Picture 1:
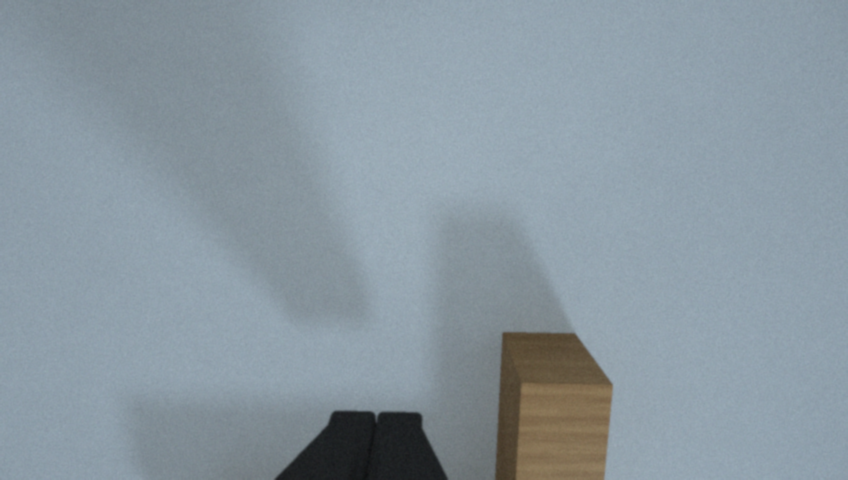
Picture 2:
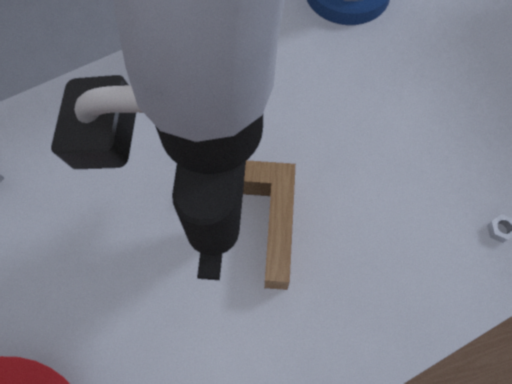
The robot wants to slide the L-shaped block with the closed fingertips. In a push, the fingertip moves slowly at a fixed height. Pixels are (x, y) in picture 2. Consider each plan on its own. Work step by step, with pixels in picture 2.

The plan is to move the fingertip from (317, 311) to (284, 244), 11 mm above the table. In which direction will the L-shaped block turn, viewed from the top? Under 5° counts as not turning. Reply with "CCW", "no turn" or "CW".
Center of mass: (266, 208)
Looking along the push, its line passes 1 mm right of the center of mass.
The fingertip meets that side 61° from head-on, so it slides along it, and the force ends up left of the center of mass.
That turns it clockwise.
Answer: CW

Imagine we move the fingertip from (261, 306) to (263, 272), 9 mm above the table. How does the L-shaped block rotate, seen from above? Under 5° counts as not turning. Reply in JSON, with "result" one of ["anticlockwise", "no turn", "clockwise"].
Center of mass: (266, 208)
Looking along the push, its line passes 1 mm right of the center of mass.
That leaves almost no lever to turn it.
Answer: {"result": "no turn"}

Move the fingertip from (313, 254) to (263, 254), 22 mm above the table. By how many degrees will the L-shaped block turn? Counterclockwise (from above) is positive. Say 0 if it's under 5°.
Center of mass: (266, 208)
Looking along the push, its line passes 41 mm left of the center of mass.
Pushing on the left turns it clockwise.
Answer: -24
